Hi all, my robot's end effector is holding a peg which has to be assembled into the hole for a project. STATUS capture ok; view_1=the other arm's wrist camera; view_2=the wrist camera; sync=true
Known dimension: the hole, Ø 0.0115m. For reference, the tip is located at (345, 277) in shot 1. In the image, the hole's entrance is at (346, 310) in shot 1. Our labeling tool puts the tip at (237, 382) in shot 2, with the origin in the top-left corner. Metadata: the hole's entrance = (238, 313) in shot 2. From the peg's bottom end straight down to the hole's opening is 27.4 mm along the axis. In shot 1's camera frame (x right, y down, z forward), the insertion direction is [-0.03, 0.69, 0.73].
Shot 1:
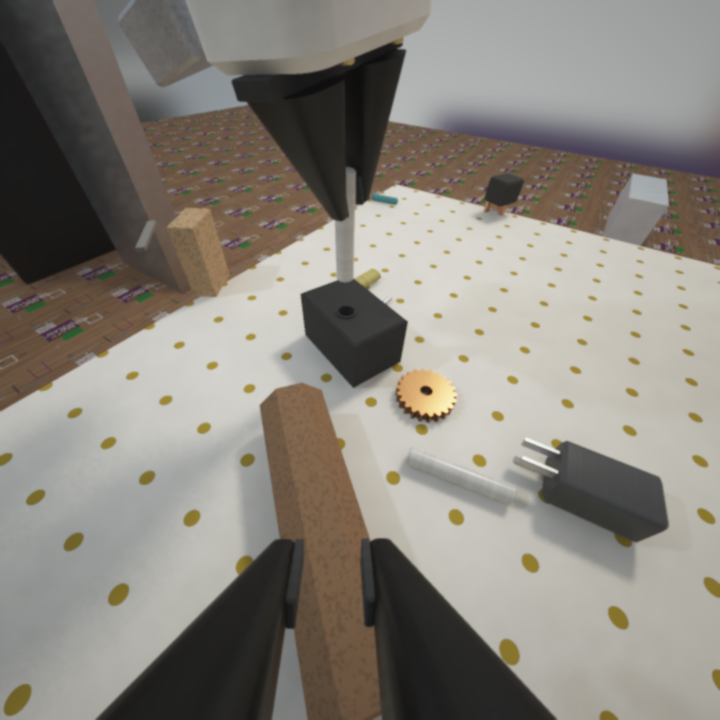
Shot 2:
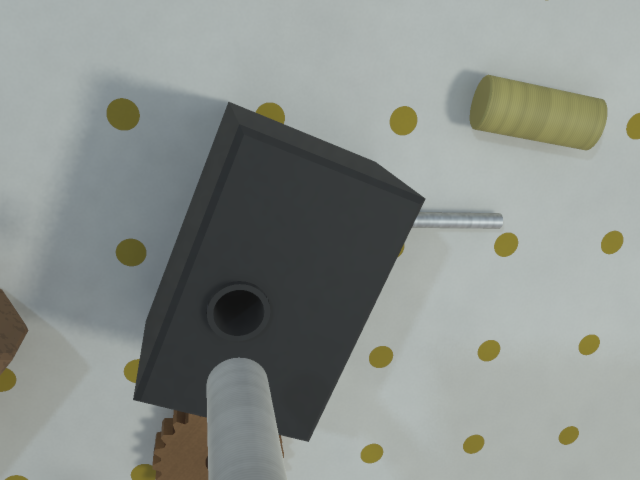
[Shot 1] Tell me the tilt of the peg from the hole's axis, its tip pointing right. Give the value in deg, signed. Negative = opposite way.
0

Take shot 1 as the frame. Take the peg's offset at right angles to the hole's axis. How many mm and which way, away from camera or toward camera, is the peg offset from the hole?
2 mm toward the camera.

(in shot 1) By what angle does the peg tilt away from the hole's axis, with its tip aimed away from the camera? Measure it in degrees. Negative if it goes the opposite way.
0
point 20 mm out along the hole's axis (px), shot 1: (346, 286)
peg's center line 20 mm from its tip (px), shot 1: (344, 247)
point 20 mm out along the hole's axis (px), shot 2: (246, 358)
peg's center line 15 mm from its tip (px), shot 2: (242, 433)
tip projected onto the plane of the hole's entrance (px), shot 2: (228, 315)
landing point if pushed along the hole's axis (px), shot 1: (345, 312)
